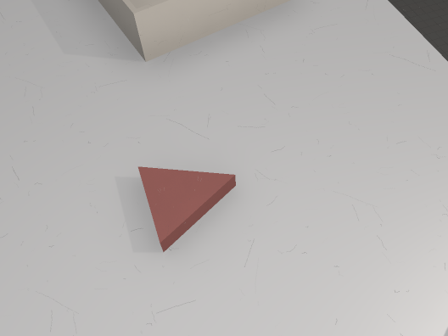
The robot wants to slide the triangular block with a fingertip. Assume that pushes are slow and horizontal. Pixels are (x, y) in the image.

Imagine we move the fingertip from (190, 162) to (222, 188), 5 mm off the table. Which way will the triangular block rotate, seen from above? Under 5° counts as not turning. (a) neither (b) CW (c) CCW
b
